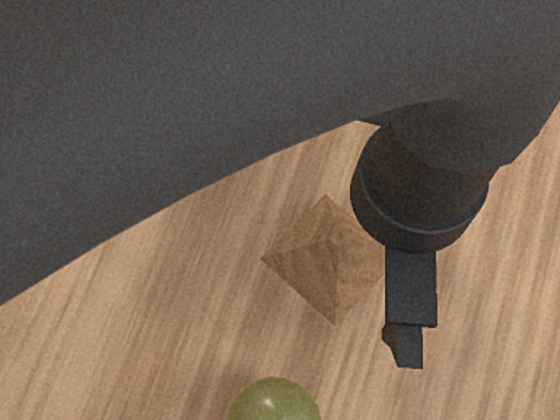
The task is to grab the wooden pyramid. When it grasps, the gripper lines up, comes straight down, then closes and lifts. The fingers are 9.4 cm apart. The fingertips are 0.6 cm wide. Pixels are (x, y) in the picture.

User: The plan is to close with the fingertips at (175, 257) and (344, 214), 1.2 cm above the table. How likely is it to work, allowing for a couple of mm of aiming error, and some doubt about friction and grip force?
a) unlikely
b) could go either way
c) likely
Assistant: a
